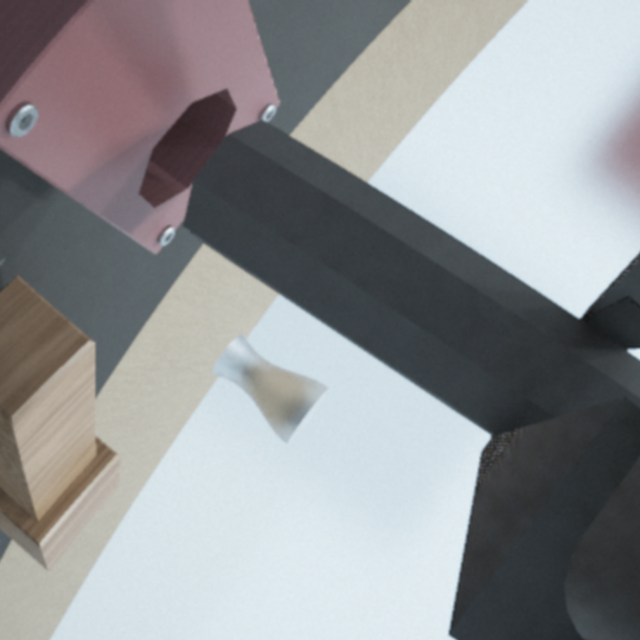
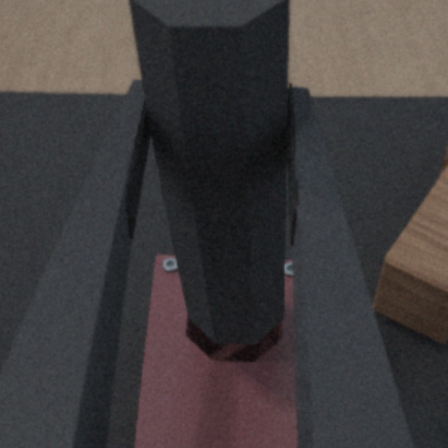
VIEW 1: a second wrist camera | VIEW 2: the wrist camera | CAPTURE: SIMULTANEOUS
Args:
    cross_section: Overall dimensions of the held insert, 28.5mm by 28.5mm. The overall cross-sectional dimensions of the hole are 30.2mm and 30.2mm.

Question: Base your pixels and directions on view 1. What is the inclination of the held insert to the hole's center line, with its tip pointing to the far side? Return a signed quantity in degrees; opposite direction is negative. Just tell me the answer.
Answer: 6.6
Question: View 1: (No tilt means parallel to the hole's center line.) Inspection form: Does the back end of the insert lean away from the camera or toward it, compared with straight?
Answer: The back end leans 6.6° toward the camera.
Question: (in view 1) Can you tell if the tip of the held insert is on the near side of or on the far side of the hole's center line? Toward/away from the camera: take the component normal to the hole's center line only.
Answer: near side
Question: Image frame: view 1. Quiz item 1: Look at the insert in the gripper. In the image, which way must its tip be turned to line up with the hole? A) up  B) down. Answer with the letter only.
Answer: A
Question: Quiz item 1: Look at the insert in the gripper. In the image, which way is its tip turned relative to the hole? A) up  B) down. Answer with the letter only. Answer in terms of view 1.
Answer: B
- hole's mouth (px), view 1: x=189, y=148
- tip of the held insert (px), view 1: x=229, y=181
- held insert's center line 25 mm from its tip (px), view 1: x=318, y=237
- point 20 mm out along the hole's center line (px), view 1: x=253, y=197
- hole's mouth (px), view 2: x=234, y=321
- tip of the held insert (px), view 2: x=236, y=301
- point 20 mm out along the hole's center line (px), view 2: x=235, y=284
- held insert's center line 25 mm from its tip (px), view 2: x=232, y=258
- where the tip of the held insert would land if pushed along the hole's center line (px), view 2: x=236, y=326
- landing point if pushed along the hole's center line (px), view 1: x=185, y=147
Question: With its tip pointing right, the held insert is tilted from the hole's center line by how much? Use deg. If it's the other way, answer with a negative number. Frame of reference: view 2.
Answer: 3.3
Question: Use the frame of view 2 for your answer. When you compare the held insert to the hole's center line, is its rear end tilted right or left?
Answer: left
